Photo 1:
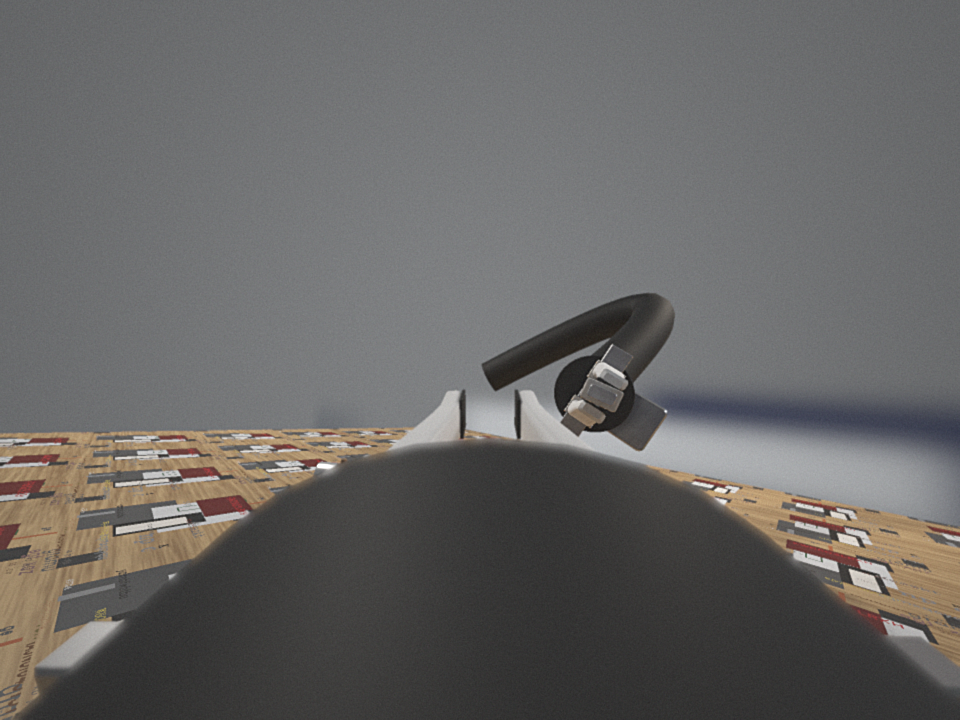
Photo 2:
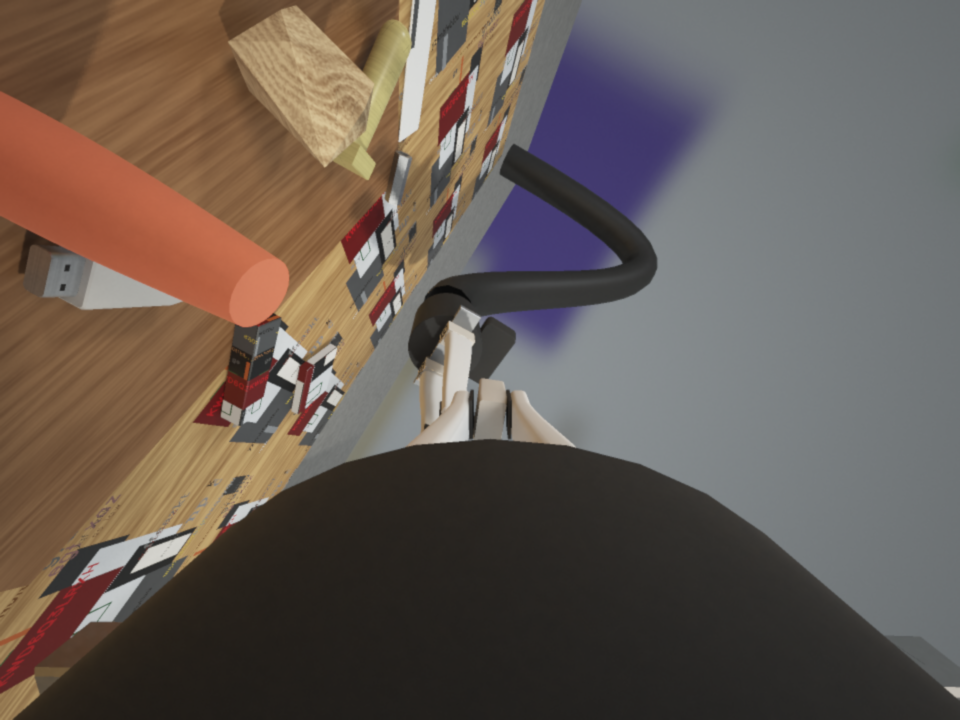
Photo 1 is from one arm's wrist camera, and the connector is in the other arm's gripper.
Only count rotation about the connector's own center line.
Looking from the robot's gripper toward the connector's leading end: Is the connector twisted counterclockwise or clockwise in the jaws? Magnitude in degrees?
8° clockwise

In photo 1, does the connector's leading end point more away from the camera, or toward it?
toward

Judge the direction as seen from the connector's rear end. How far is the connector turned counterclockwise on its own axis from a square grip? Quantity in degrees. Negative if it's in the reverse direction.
-8

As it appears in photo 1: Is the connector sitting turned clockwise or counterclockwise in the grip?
counterclockwise

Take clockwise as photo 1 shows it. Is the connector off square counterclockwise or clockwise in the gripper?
counterclockwise
